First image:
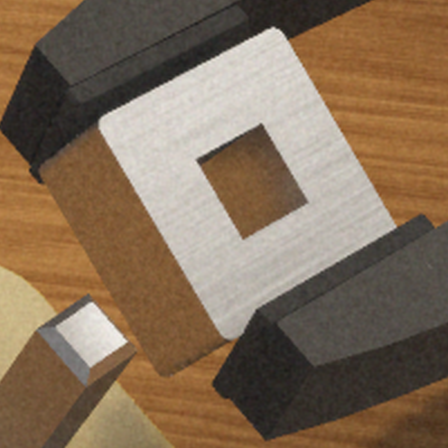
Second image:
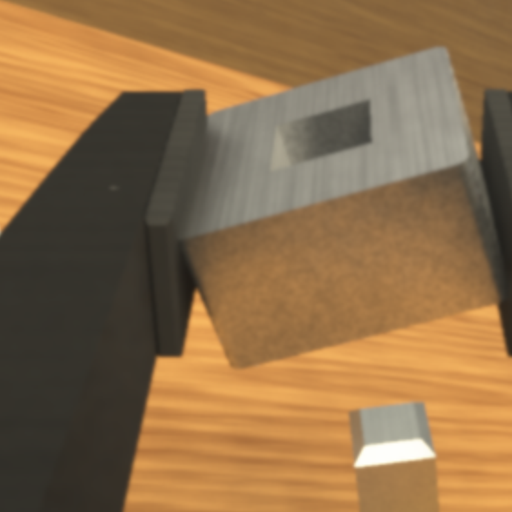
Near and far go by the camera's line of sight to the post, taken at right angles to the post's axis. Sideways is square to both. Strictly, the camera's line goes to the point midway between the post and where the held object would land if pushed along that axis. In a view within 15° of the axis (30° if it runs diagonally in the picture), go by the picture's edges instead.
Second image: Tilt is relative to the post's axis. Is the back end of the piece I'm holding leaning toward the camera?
No.
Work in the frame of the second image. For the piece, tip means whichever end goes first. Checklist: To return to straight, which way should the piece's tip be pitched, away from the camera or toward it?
The tip should be pitched 2° away from the camera.
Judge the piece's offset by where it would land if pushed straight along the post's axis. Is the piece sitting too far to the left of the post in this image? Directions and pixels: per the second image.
Yes
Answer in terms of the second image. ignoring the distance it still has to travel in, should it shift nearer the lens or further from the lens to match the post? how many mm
further from the lens, 2.8 mm
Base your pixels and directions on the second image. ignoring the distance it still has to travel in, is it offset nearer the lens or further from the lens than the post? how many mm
nearer the lens, 2.8 mm
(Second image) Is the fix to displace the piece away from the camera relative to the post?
Yes
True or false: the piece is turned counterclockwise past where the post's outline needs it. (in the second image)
False
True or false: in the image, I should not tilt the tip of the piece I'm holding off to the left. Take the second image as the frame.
False
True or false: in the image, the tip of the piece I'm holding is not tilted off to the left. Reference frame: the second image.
True
